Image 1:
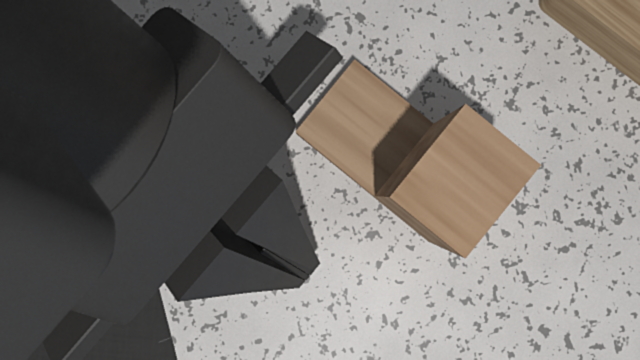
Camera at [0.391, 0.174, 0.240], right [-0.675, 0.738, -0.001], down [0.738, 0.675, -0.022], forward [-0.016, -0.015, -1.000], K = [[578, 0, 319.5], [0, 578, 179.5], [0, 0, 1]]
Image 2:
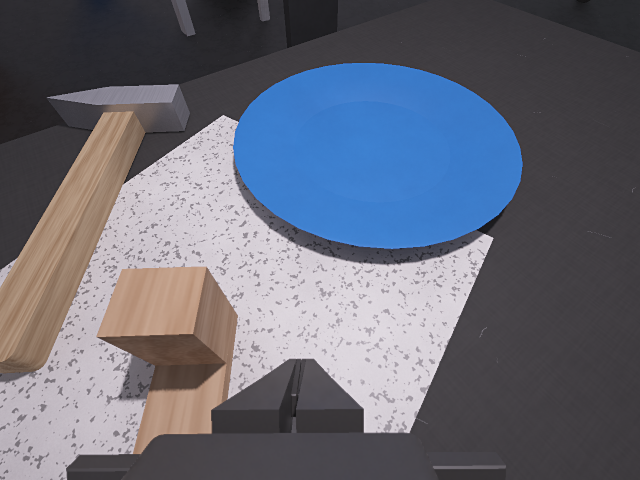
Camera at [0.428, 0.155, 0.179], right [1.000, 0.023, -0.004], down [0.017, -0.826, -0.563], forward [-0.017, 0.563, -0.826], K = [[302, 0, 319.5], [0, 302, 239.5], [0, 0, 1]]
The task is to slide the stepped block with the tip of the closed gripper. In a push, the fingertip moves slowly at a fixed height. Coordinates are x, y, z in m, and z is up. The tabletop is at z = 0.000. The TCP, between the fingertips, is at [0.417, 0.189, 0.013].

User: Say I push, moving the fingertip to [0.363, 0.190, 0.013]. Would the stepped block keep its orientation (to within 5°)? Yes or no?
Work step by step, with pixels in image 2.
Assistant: The push goes from [301, 367] to [198, 362].
In image 2, it goes mostly left.
The center of mass is at [183, 340]. Projected to the push's height, it's at [192, 347].
The push's line passes below the center of mass.
Pushing left, below the center of mass, turns it clockwise.
Answer: No
